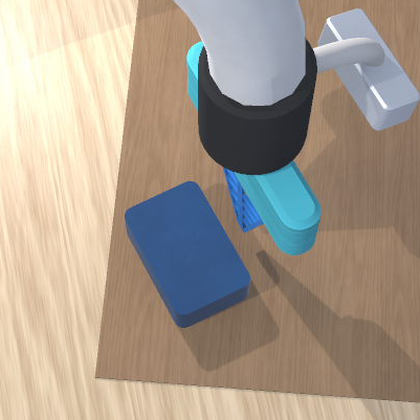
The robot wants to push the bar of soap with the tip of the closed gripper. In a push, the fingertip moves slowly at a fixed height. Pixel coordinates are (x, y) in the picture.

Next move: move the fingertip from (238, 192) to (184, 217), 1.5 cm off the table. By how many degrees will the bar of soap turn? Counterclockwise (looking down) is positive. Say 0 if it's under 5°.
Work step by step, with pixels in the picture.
In the picture, it goes mostly left.
The center of mass is at (186, 253).
The push's line passes above the center of mass.
Pushing left, above the center of mass, turns it counterclockwise.
Answer: 16
